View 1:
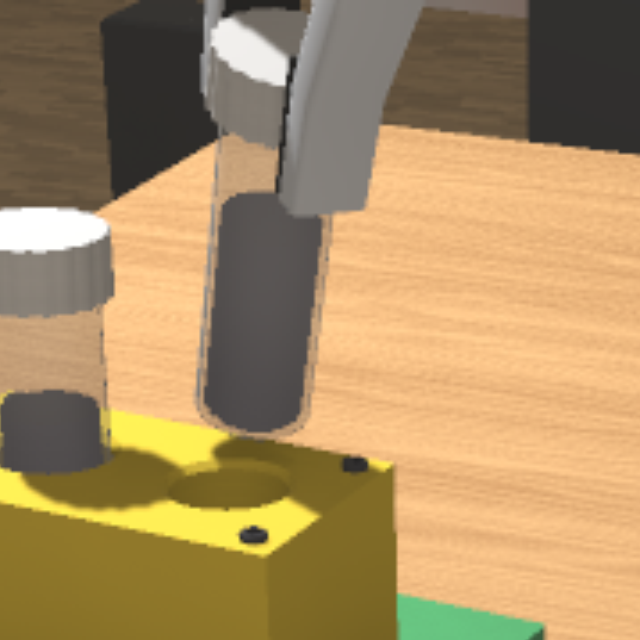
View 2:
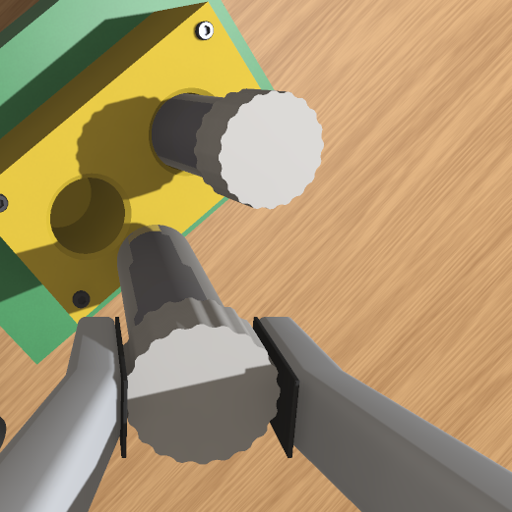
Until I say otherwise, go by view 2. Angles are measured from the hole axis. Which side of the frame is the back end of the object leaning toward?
Left
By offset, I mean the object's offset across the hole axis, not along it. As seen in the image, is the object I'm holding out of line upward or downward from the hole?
downward
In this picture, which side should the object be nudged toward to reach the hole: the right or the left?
It should be nudged toward the left.
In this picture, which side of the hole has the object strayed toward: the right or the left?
It has strayed toward the right.
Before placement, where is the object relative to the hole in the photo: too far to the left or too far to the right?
It's too far to the right.
